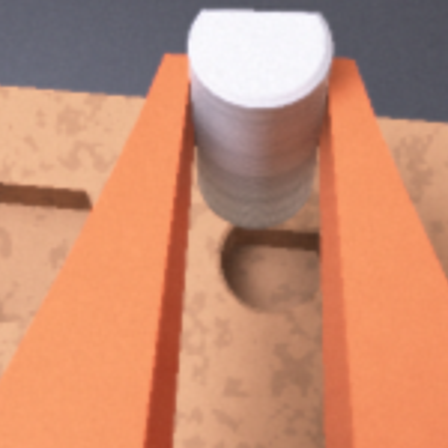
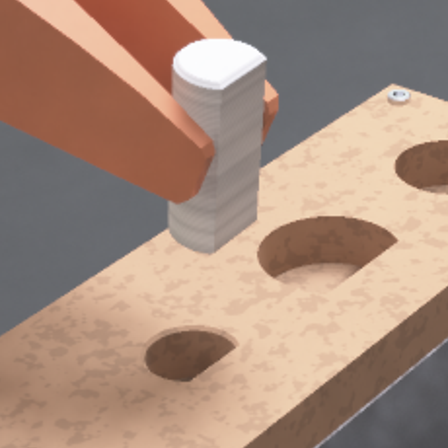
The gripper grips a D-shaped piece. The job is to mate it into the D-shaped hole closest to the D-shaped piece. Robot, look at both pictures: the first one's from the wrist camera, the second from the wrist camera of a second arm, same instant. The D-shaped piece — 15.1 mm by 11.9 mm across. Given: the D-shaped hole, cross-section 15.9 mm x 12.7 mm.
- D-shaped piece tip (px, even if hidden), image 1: (255, 178)
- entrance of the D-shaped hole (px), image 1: (274, 258)
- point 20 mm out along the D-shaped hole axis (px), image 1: (277, 216)
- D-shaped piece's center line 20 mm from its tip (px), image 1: (258, 101)
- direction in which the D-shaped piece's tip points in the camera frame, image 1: [0.00, 0.49, 0.87]
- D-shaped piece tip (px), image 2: (213, 232)
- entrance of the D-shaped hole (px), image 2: (190, 352)
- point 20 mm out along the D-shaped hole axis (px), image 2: (184, 253)
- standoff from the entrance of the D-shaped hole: 23.9 mm
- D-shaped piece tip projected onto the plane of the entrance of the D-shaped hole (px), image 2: (220, 350)
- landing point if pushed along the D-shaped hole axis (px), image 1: (253, 232)
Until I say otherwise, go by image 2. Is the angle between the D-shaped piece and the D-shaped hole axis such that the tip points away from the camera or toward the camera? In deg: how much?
away, 4.1 degrees
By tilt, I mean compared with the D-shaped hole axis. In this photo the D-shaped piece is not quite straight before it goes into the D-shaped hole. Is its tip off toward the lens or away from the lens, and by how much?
Away from the lens, 4.1°
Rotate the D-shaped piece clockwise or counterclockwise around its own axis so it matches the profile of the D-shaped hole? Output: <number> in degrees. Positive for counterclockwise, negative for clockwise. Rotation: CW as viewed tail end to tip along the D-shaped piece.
-3.6
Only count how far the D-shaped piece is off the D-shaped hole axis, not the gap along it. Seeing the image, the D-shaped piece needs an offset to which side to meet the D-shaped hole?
The left
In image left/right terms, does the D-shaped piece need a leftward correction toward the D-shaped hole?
Yes
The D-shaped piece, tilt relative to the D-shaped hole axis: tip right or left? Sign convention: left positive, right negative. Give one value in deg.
4.6
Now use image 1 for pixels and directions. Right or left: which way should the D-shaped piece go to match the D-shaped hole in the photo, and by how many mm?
Right, 3.2 mm
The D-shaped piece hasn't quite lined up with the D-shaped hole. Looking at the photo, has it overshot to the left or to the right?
It has overshot to the left.
